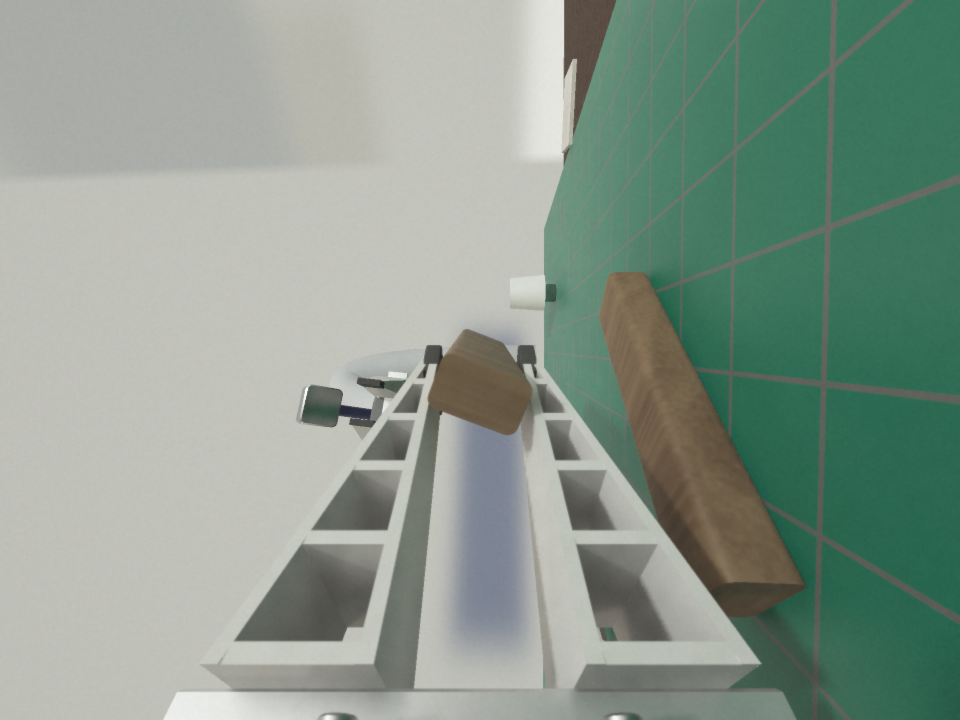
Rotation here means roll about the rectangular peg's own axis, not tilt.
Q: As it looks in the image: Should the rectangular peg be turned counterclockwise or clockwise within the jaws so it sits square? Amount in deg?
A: counterclockwise, 21 degrees

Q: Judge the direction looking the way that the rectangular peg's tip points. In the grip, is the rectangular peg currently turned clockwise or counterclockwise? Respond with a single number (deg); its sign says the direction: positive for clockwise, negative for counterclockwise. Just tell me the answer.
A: 21
